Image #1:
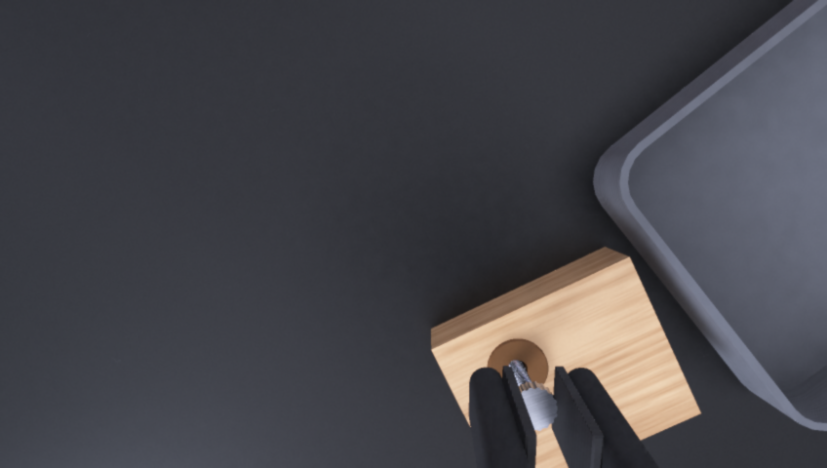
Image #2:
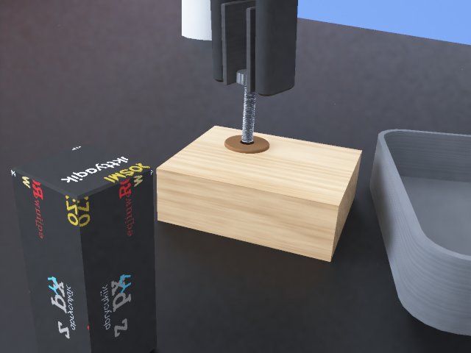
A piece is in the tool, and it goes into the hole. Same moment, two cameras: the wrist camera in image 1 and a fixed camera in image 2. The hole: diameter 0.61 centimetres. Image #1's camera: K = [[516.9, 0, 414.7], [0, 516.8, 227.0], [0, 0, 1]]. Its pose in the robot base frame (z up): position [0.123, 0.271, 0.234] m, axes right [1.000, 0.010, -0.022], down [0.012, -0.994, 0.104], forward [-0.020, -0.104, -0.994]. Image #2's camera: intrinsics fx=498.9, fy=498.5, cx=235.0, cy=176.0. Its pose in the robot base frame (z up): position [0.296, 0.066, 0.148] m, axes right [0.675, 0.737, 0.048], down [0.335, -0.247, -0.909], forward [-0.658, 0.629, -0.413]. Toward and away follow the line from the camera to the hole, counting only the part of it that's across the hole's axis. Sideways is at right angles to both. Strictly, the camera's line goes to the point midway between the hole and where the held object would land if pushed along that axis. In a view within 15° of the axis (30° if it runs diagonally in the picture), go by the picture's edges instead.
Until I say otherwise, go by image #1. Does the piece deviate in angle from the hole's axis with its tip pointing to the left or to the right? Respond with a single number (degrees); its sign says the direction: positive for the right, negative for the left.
0
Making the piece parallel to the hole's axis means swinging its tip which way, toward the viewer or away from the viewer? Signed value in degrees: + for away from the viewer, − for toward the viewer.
0
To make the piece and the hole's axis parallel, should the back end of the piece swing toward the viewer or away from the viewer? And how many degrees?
0 degrees
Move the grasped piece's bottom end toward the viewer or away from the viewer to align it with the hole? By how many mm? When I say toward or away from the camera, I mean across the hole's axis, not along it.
away, 1.2 mm
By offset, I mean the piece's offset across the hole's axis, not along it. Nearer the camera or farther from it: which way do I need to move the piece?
Farther from it.
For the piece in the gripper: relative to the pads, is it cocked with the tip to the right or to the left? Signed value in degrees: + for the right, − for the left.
1
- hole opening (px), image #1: (518, 369)
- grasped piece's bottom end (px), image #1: (515, 366)
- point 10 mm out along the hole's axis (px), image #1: (524, 382)
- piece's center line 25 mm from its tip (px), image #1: (531, 401)
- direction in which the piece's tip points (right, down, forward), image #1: [0.02, -0.10, 0.99]
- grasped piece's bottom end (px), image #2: (247, 140)
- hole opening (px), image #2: (247, 142)
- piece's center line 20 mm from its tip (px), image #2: (250, 95)
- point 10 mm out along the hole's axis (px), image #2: (248, 120)
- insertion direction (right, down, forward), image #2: [-0.05, 0.91, 0.41]
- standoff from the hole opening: 0.1 mm
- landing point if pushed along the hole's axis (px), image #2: (247, 141)
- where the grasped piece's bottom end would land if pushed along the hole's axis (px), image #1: (515, 366)
